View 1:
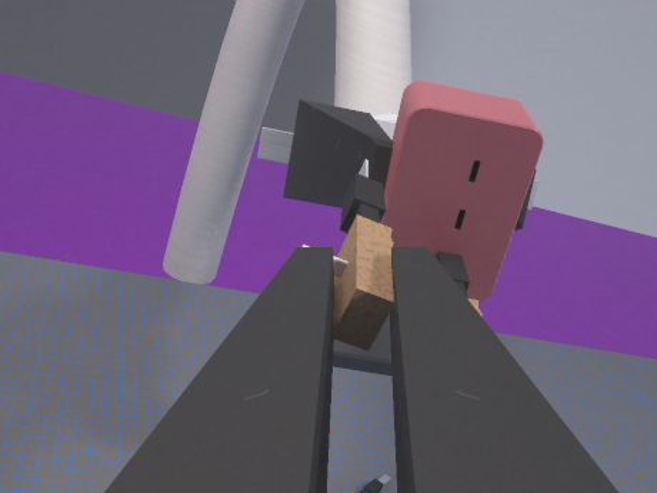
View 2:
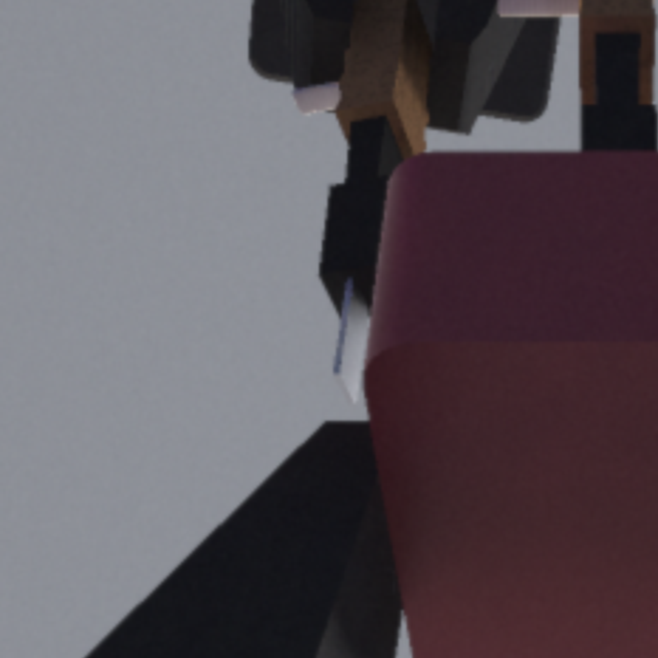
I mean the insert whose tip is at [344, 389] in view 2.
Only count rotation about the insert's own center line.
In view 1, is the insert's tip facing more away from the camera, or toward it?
Away
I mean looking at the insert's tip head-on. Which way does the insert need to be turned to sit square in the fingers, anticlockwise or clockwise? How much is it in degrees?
24° clockwise
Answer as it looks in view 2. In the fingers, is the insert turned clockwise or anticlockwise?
Anticlockwise
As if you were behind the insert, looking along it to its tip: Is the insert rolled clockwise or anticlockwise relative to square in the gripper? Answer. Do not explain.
Clockwise
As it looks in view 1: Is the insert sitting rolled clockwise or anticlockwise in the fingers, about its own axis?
Clockwise
